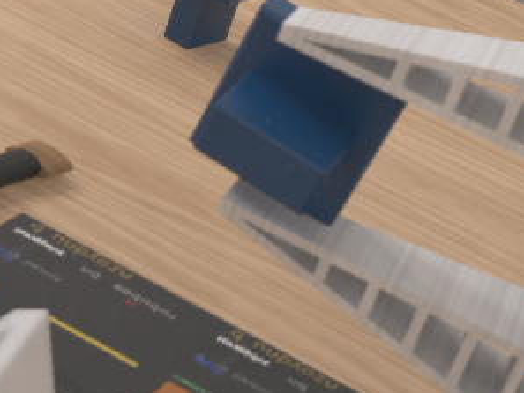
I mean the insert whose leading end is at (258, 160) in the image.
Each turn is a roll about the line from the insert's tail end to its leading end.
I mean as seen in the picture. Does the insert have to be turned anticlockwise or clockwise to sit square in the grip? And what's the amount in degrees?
anticlockwise, 9°
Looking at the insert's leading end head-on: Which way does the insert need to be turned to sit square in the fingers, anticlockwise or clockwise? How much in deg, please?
anticlockwise, 9°
